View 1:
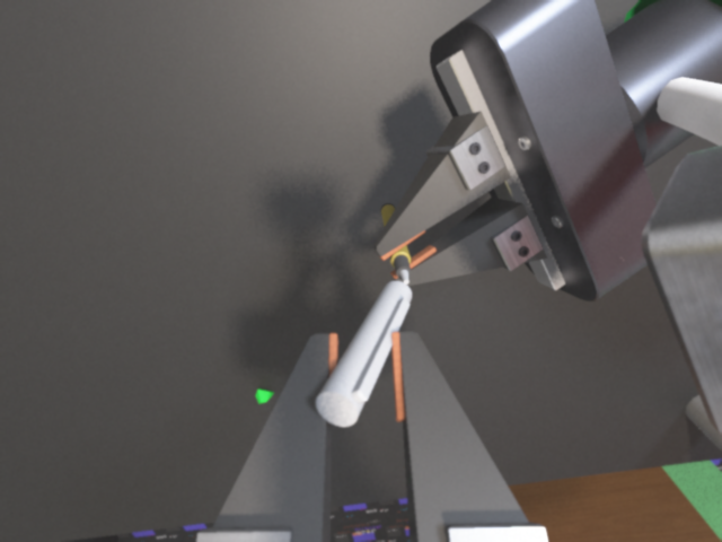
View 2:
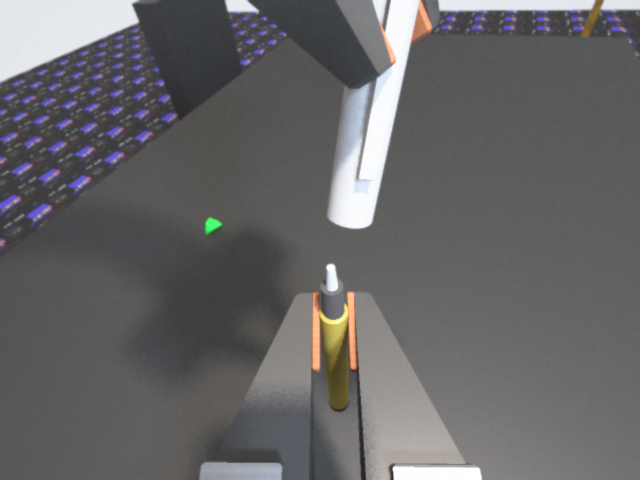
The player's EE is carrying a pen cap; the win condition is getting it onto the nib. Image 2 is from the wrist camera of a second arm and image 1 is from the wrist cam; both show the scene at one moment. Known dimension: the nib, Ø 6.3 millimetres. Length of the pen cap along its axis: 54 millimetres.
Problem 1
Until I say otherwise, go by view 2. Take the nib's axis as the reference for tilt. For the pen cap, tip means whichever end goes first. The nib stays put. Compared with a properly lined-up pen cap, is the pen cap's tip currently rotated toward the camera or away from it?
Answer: The tip is rotated 17° toward the camera.
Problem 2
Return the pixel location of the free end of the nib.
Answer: [330, 267]
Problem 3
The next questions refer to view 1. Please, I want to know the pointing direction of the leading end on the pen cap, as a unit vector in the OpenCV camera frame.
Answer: [0.34, -0.43, 0.84]
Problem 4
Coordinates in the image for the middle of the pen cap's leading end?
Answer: [397, 293]
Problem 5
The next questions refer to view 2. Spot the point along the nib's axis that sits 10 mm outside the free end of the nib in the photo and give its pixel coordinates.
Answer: [328, 238]
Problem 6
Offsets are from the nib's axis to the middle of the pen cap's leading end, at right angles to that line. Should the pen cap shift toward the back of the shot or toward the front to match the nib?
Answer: Toward the front
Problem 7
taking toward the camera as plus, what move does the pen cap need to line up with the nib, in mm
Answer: +2.5 mm
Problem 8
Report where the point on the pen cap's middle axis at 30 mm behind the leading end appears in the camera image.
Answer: [377, 58]
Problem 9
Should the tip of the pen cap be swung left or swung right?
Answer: It should be swung right.
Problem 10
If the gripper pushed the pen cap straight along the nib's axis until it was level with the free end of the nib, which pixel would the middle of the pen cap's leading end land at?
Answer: [349, 258]
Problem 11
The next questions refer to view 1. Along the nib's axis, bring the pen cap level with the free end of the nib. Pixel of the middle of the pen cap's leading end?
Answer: [394, 276]
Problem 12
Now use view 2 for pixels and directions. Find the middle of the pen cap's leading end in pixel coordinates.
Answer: [349, 218]
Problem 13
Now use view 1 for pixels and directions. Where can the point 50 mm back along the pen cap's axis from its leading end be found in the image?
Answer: [343, 396]
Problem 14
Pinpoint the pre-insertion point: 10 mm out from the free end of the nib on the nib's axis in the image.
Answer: [409, 295]
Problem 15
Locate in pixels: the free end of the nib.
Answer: [406, 282]
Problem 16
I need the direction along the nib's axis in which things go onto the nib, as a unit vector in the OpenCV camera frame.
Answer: [0.00, -0.44, 0.90]
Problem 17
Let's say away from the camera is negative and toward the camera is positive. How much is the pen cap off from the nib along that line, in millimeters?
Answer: +3.5 mm
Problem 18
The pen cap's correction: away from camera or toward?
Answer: Away from the camera.
